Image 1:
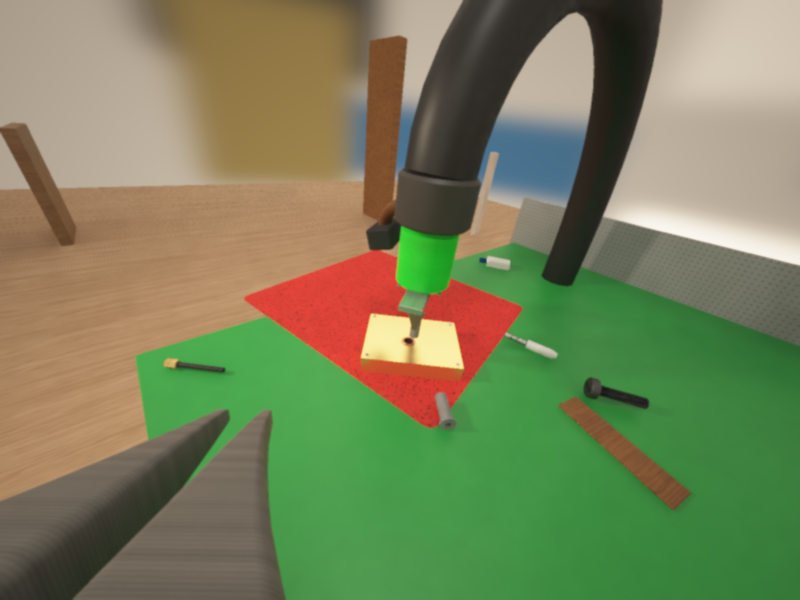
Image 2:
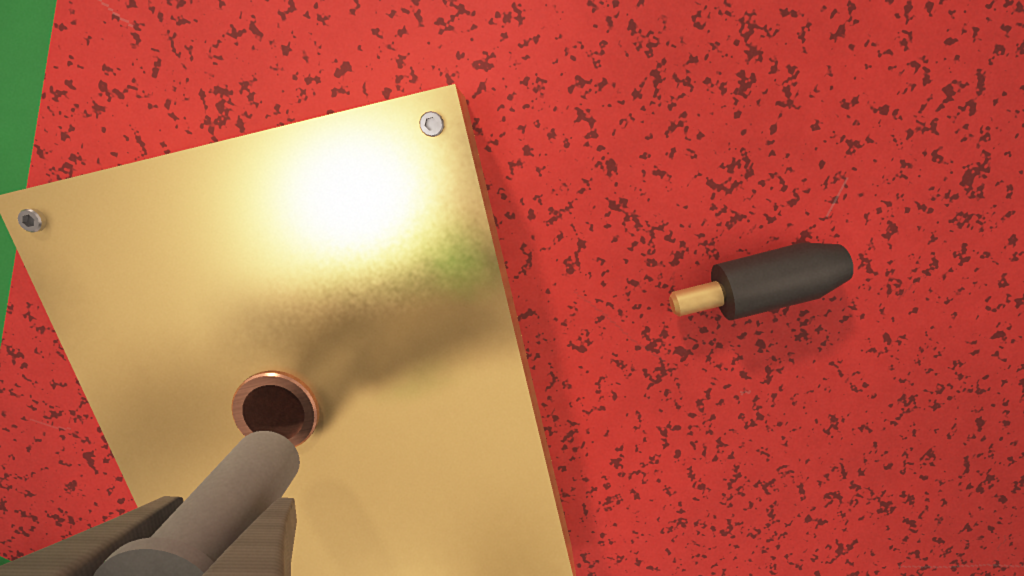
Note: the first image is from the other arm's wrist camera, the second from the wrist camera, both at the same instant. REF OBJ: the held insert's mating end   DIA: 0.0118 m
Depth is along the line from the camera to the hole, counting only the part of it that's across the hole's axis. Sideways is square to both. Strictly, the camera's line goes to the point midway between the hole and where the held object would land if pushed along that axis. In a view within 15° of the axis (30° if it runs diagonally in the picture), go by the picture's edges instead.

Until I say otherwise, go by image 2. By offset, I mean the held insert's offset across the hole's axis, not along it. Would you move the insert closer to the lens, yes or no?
Yes

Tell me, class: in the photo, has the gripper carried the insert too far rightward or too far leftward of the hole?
It has carried it too far rightward.

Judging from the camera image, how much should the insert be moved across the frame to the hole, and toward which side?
4.9 mm toward the left
